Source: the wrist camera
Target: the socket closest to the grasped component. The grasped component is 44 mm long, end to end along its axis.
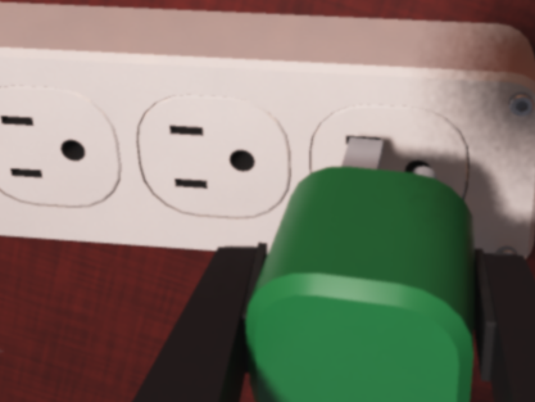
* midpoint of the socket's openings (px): [388, 169]
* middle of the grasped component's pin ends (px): [393, 172]
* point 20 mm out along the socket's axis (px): [382, 242]
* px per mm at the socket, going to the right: 5.1

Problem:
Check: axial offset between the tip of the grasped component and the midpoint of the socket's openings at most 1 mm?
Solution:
no
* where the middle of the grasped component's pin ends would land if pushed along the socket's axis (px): [394, 155]

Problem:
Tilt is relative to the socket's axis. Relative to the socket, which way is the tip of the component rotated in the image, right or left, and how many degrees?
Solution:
Right, 4.1 degrees

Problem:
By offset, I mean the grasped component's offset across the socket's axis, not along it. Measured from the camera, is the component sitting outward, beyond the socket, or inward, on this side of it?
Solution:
Inward

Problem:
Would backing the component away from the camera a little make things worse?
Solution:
No
